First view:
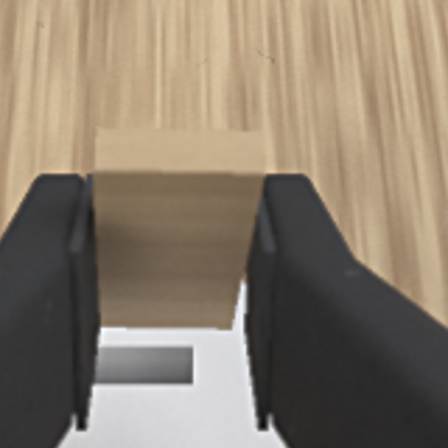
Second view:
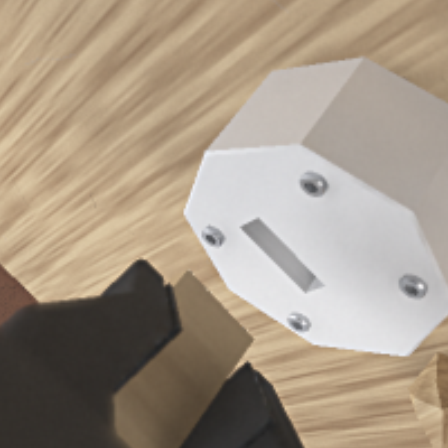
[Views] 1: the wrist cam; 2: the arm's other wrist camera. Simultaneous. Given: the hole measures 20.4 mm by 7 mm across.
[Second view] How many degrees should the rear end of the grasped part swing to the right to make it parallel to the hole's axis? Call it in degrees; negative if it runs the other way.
1
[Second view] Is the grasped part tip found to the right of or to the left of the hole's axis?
left
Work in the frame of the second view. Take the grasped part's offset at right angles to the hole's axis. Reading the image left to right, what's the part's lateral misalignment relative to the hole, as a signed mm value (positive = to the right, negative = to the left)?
-5 mm
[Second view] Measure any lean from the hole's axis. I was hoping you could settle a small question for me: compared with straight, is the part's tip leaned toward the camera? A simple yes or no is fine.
No
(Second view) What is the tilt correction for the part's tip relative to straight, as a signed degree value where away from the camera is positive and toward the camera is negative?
-3°
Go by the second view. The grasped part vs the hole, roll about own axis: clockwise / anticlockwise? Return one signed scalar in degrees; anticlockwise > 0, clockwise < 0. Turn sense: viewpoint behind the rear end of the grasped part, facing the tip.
0
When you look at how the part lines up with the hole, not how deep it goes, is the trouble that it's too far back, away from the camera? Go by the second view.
No
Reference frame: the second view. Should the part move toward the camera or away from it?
away
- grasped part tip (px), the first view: (166, 311)
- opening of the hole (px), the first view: (130, 365)
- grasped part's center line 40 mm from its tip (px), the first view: (177, 167)
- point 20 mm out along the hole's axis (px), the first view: (126, 310)
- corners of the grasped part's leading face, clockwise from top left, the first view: (101, 292), (231, 294), (232, 330), (100, 328)
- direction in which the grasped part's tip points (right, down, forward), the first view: [-0.04, 0.47, 0.88]
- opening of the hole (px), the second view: (282, 256)
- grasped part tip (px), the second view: (213, 306)
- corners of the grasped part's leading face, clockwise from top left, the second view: (173, 275), (188, 268), (255, 338), (238, 344)
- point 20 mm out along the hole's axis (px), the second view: (235, 324)
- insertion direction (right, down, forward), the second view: [0.56, -0.64, 0.52]
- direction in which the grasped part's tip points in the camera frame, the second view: [0.57, -0.60, 0.56]
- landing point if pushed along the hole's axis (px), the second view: (264, 235)
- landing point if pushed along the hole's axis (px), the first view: (166, 369)
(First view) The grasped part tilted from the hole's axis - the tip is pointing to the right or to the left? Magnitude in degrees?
left, 2 degrees
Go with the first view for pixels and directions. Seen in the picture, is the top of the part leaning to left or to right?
right
